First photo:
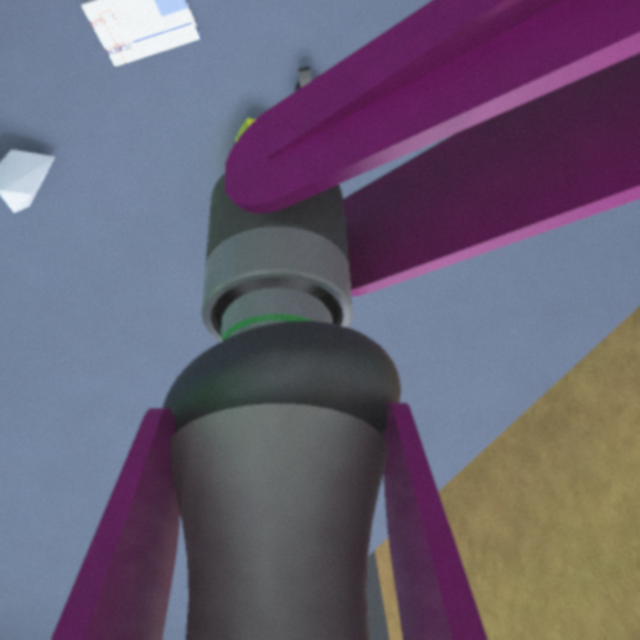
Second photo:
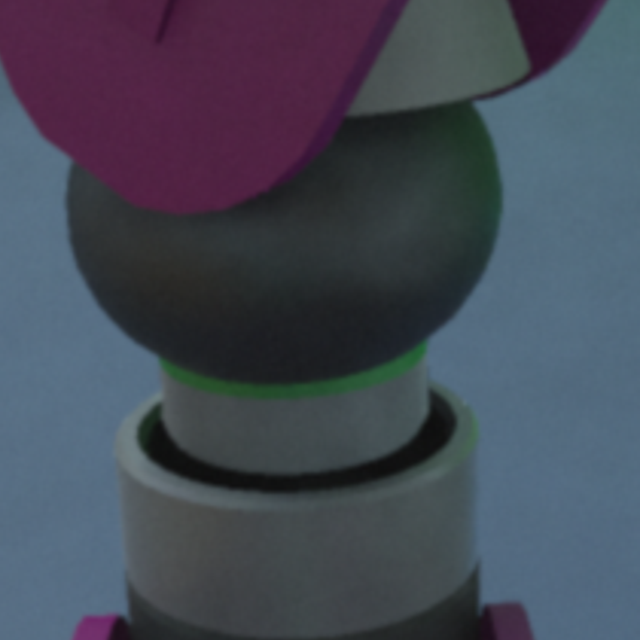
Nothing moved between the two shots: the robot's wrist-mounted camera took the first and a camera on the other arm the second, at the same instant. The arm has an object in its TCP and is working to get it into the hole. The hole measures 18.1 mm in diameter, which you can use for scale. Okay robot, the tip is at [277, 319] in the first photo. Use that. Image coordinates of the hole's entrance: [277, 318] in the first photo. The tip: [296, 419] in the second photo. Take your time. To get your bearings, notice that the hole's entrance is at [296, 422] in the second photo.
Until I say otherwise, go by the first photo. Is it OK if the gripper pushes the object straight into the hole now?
Yes. It's lined up and straight, so push it straight in.
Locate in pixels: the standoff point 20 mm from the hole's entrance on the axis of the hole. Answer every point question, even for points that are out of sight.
[277, 448]
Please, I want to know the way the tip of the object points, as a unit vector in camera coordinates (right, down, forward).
[-0.01, -0.75, 0.66]
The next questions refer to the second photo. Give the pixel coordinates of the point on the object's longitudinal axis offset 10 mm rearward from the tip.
[288, 260]
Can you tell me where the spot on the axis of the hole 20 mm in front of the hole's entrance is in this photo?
[281, 93]
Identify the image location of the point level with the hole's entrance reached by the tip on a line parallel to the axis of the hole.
[296, 422]
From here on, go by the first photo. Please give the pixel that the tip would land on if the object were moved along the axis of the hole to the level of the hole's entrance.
[277, 318]
